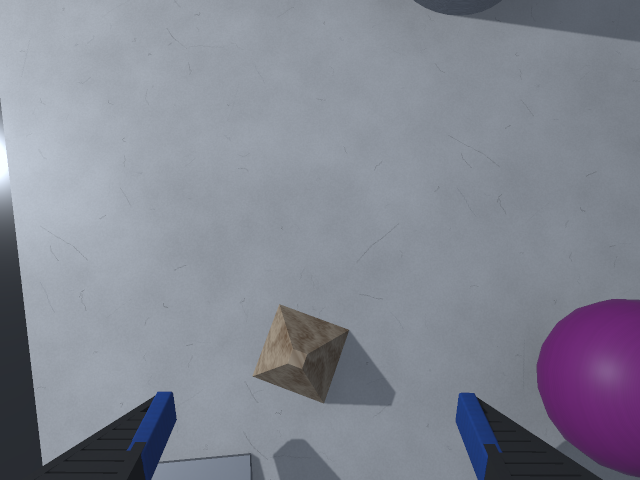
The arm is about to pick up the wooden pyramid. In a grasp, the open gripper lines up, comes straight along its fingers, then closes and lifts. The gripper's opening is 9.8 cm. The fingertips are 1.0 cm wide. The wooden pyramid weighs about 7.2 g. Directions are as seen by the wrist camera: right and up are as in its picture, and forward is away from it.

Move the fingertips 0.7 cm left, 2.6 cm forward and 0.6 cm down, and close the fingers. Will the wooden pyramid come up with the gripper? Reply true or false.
false

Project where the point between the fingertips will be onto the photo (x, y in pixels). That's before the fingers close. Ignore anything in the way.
(299, 398)

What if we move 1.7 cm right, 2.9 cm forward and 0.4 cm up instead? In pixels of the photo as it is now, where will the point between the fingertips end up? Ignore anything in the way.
(357, 372)

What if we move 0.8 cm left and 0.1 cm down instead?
(292, 407)

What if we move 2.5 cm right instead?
(387, 406)
